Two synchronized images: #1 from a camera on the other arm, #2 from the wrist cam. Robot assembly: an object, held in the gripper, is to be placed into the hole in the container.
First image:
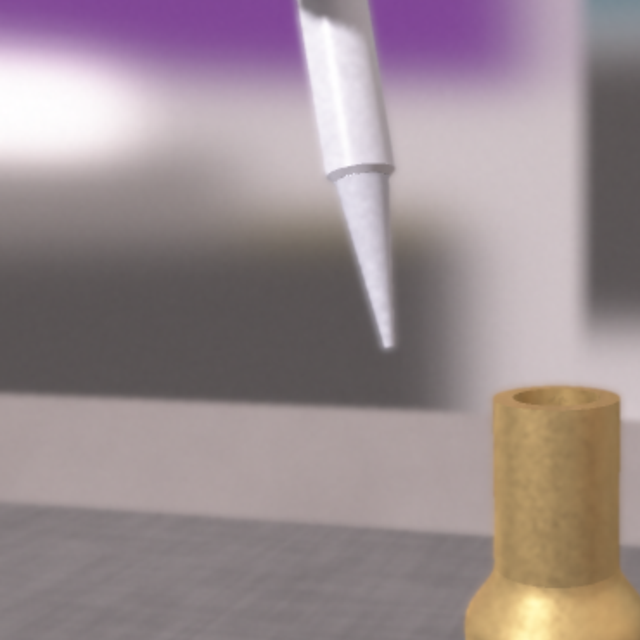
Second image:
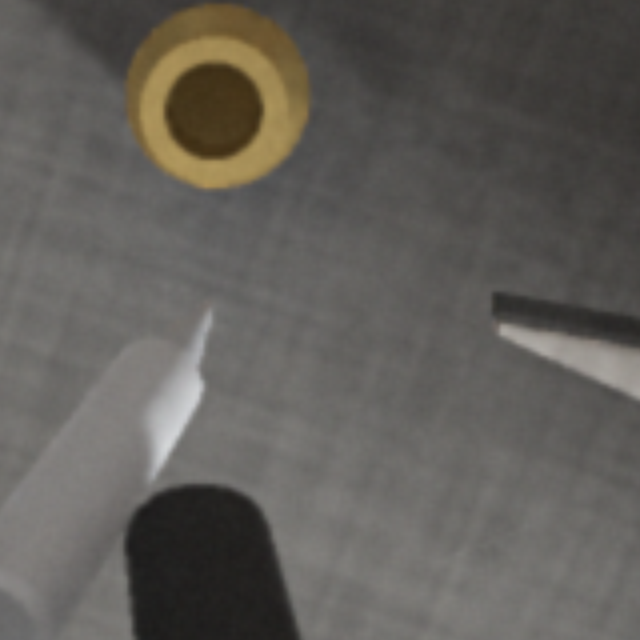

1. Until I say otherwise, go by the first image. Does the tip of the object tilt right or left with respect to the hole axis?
right

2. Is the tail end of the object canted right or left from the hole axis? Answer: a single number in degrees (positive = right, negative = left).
-9

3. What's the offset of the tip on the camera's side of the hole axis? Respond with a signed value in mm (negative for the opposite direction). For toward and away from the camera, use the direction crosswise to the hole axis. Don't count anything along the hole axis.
+0.7

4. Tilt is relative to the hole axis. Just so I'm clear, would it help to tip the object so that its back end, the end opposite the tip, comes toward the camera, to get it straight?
Yes

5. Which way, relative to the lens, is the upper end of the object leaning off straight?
Away from the lens

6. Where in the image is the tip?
[389, 347]

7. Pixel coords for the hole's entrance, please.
[556, 396]

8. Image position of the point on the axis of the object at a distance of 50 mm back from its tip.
[335, 13]

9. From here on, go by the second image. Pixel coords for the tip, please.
[207, 305]

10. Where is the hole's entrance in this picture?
[213, 111]

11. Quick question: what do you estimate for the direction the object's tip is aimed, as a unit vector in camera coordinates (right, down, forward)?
[0.33, -0.29, 0.90]

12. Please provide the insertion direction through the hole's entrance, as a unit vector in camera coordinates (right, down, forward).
[0.14, -0.16, 0.98]

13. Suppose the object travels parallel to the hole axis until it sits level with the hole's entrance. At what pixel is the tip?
[208, 293]

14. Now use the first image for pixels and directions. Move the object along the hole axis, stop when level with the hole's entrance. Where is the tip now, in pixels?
[391, 401]

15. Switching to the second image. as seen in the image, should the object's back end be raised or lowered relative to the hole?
it should be raised.

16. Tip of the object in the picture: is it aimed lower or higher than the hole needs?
higher
